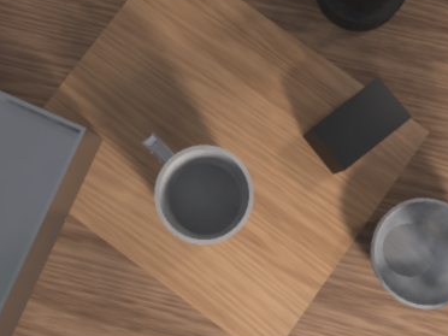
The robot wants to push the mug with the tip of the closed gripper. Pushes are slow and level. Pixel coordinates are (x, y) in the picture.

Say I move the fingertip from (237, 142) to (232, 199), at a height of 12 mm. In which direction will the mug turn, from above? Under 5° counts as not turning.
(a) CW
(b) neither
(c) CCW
a
